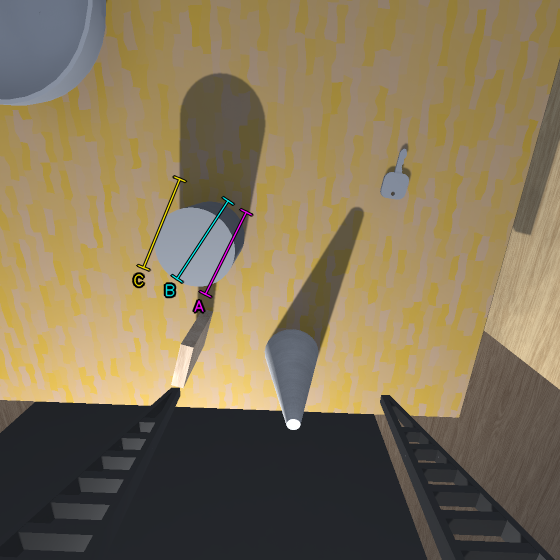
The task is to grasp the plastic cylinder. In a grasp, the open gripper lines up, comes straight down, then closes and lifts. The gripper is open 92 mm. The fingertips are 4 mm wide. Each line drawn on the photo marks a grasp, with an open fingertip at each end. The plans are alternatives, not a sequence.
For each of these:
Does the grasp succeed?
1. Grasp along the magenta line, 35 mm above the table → No.
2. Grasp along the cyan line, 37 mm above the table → Yes.
